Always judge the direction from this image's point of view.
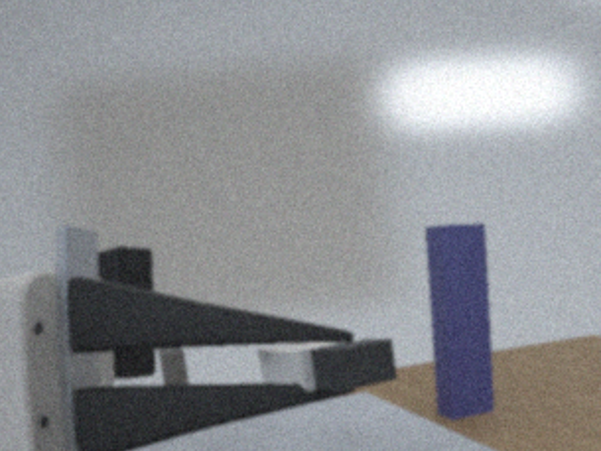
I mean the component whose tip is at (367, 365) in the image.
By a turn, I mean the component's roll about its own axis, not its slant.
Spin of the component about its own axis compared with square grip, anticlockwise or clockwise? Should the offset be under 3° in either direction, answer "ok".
Anticlockwise
